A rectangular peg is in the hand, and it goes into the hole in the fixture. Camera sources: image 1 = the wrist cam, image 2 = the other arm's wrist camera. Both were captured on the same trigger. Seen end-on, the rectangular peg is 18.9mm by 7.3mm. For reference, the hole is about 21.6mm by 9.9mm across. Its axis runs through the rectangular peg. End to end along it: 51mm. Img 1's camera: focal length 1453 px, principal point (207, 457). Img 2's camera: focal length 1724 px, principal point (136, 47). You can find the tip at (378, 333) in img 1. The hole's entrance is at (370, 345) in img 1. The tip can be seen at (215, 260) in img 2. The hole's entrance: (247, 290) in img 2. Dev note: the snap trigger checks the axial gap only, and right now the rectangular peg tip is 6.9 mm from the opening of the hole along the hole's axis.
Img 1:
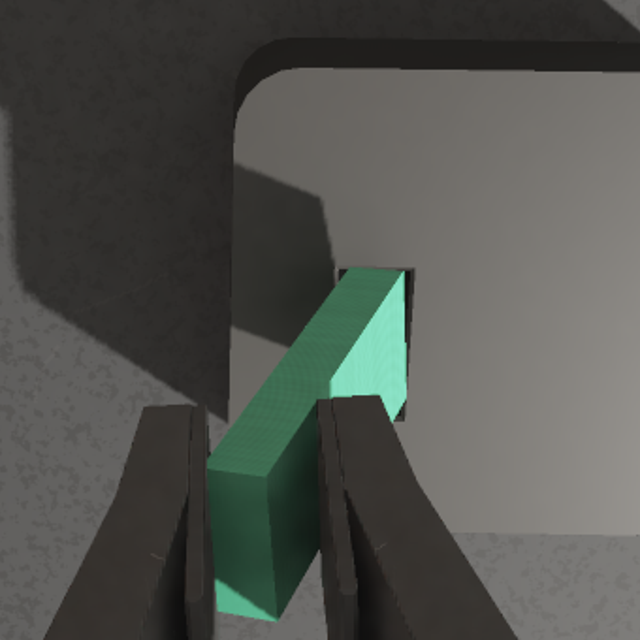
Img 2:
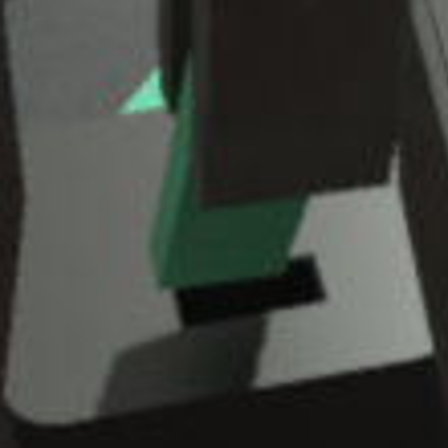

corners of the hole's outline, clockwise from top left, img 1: (338, 270), (411, 271), (401, 417), (331, 416)
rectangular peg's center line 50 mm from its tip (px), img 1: (244, 539)
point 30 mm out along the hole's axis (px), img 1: (391, 424)
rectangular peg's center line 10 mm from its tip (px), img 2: (224, 227)
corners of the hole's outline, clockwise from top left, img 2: (171, 280), (310, 255), (324, 299), (181, 326)
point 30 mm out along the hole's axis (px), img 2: (226, 134)
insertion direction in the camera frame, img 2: [0.13, 0.81, 0.58]
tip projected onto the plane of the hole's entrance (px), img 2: (220, 293)
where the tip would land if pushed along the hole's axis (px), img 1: (374, 317)
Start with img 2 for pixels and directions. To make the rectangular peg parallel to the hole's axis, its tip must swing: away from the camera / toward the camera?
toward
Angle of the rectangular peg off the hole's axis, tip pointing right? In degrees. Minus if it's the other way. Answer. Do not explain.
-12
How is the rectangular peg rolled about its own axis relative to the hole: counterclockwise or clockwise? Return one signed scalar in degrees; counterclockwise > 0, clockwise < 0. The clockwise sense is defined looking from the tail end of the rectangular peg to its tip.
4
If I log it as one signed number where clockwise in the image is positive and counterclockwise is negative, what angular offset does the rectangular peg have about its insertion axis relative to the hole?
-4°
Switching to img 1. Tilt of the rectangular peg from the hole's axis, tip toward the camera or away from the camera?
toward
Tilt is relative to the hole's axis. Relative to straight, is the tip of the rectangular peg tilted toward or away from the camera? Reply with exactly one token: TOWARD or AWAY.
TOWARD
